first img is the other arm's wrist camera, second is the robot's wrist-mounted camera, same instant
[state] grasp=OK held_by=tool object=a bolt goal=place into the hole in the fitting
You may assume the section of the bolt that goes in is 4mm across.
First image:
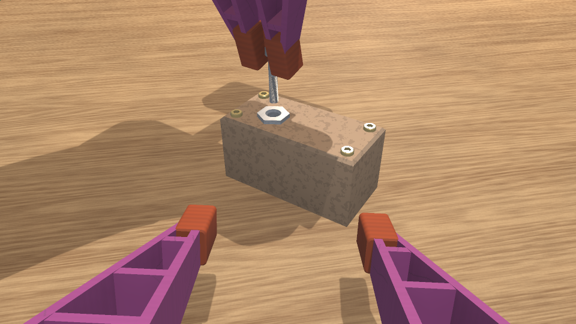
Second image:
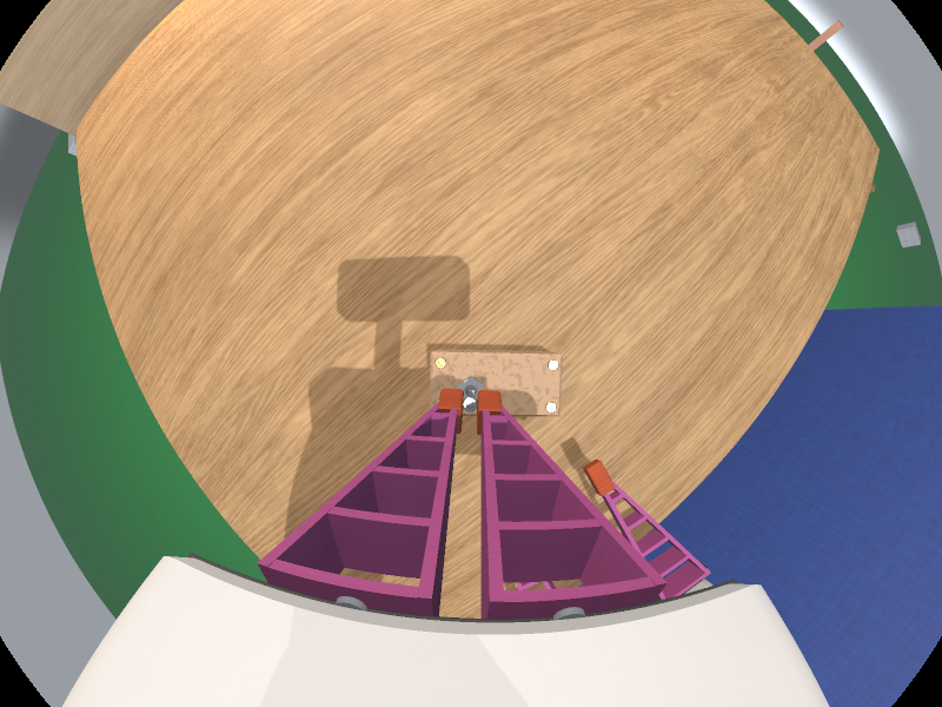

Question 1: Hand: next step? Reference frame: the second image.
It's lined up and straight, so guide it straight in.
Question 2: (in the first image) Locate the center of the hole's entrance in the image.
[273, 113]
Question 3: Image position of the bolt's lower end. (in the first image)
[273, 101]
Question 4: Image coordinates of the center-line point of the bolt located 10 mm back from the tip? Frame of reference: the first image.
[273, 81]
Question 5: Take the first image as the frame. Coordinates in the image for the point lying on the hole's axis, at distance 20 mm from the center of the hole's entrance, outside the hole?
[272, 72]
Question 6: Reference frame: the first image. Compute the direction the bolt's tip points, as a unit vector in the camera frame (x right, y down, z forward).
[0.01, 0.81, 0.58]
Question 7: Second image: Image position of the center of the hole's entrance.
[470, 391]
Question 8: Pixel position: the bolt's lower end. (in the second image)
[471, 393]
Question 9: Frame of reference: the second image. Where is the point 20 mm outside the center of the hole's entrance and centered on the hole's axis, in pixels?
[470, 399]
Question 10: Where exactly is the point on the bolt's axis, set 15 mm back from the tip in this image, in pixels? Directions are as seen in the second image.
[470, 399]
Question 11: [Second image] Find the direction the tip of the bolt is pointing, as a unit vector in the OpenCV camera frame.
[0.02, -0.05, 1.00]
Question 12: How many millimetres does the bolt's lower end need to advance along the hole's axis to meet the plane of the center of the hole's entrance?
5.9 mm
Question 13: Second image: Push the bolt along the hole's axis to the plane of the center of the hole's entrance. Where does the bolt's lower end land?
[471, 391]
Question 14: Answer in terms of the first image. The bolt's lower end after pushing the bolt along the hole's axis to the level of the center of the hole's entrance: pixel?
[274, 113]
